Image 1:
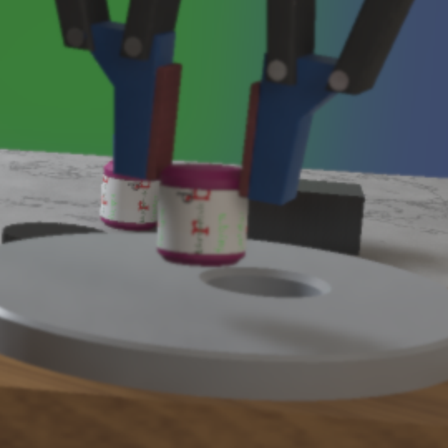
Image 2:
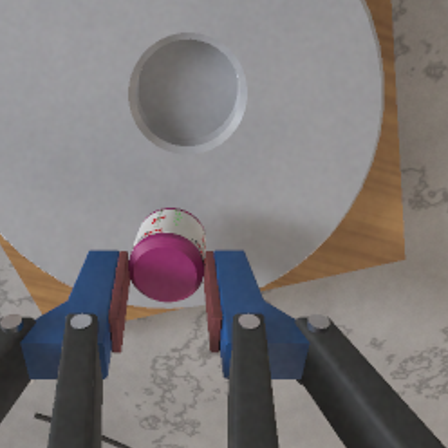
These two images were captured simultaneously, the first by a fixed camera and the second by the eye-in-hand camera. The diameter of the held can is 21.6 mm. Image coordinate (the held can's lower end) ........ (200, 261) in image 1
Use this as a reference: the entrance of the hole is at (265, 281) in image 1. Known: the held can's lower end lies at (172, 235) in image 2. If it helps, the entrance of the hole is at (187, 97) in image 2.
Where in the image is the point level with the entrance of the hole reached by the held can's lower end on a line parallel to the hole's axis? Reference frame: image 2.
(173, 218)
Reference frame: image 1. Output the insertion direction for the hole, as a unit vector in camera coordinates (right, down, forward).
[-0.09, 0.97, 0.23]
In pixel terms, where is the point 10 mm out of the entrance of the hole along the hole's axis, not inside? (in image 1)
(268, 244)
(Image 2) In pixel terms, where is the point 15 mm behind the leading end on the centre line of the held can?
(167, 259)
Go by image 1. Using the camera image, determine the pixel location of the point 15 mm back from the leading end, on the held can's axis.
(203, 200)
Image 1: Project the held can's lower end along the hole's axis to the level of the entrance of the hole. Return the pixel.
(196, 308)
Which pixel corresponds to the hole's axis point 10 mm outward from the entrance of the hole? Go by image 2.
(187, 106)
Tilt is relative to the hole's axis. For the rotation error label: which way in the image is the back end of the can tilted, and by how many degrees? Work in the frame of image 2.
Left, 3°
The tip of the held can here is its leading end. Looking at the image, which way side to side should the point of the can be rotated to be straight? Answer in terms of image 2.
Left
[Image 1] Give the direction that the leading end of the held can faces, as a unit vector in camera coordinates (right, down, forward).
[-0.05, 0.98, 0.17]
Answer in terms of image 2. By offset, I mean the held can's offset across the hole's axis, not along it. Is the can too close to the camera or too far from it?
Too far
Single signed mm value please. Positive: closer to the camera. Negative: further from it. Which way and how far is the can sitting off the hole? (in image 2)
-40.8
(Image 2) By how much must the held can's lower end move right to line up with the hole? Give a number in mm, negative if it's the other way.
2.2
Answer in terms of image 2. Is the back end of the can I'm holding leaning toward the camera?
Yes.
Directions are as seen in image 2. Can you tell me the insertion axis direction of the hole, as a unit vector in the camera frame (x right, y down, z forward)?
[0.04, -0.53, 0.85]
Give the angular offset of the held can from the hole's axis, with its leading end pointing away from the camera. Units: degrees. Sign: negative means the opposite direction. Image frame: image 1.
-4
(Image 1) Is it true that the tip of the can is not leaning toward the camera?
No
